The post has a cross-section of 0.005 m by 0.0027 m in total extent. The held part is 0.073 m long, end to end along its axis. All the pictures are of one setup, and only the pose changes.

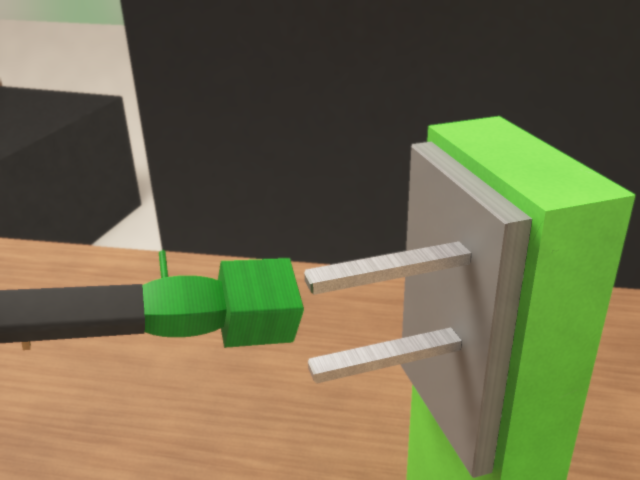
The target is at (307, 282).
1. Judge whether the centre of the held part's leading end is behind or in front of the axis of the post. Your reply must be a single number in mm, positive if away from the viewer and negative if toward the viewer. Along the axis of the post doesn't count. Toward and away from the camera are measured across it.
+1.7
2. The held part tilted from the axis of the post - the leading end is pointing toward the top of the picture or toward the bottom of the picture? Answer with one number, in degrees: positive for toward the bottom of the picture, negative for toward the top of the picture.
+8
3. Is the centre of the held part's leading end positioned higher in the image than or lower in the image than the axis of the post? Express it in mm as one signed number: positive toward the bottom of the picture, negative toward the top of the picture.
+2.8
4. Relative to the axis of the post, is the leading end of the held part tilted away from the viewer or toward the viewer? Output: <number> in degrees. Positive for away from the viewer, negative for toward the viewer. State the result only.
+5
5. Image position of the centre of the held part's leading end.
(292, 300)

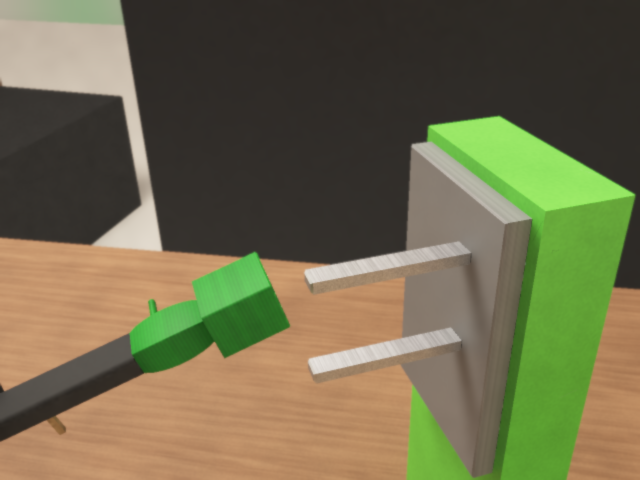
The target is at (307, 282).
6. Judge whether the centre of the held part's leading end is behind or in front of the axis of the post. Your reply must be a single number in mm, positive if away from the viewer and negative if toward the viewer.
-0.1
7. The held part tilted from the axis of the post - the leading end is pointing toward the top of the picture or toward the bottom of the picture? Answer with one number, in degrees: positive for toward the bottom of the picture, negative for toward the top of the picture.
-15
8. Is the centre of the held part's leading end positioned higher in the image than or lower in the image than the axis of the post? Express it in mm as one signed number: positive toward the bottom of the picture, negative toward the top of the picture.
-0.1
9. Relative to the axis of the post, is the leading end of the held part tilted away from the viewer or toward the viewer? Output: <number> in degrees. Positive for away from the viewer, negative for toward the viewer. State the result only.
-10
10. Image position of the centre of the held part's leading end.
(273, 288)

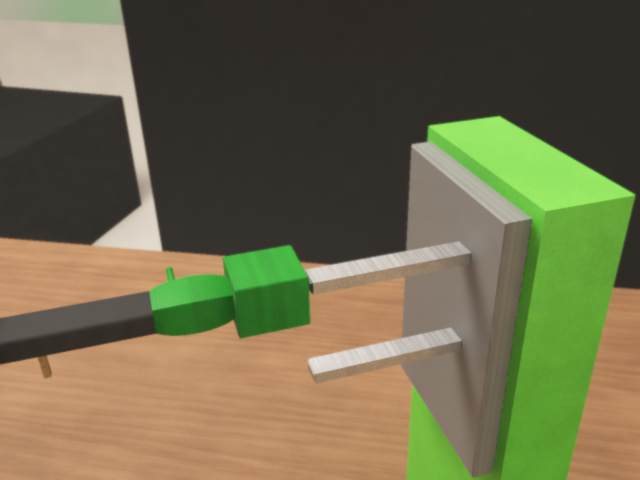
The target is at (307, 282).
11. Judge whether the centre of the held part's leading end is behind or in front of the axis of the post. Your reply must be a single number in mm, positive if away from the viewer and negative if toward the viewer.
0.0
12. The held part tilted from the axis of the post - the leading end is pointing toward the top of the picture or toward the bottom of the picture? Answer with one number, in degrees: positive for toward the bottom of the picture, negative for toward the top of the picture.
0
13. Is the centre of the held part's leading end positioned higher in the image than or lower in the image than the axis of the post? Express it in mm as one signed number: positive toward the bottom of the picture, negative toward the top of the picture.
0.0
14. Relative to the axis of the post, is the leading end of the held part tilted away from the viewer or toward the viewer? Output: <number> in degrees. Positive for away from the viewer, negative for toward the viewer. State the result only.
0
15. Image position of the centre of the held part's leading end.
(300, 283)

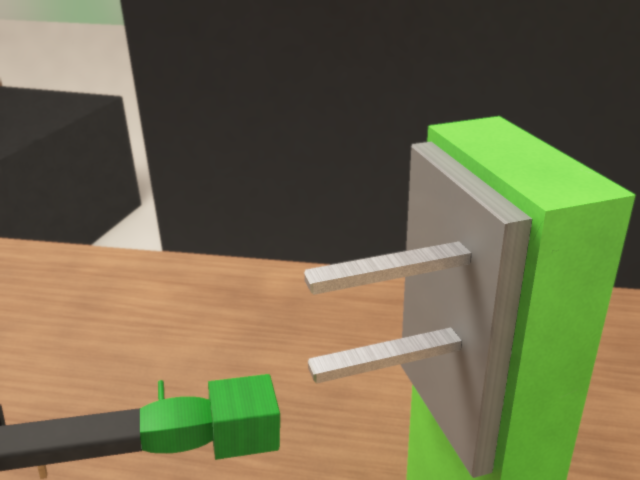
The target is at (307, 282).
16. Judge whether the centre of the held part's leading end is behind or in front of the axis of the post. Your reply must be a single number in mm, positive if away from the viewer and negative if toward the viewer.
+21.2
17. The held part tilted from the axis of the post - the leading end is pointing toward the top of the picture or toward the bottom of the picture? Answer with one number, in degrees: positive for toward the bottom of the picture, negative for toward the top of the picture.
+6
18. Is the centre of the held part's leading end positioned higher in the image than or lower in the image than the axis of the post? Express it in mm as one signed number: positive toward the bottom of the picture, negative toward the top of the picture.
+24.0
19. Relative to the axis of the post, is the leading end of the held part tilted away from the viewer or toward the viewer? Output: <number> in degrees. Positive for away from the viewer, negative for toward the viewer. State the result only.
0
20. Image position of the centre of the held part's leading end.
(274, 411)

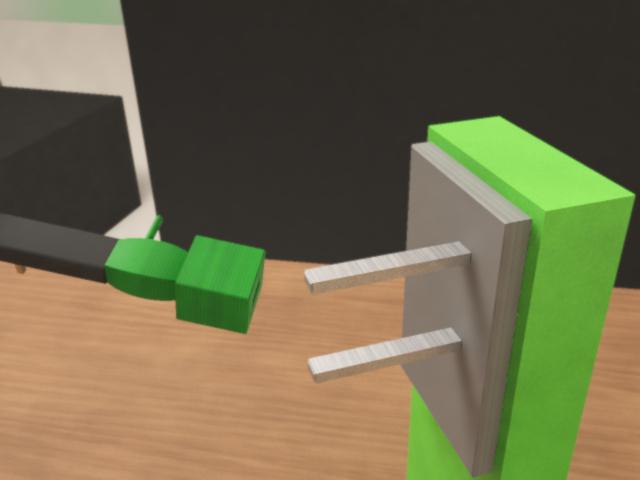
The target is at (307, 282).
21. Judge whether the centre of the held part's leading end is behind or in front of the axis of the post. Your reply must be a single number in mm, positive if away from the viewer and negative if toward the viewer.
0.0
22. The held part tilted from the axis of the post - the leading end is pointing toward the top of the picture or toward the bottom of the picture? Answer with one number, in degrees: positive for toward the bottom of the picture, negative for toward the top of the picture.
+23
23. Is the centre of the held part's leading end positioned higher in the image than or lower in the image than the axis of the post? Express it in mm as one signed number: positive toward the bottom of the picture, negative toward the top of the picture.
0.0
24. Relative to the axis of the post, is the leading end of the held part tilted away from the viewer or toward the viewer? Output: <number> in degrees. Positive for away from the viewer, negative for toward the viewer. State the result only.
-15
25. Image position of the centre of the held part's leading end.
(256, 292)
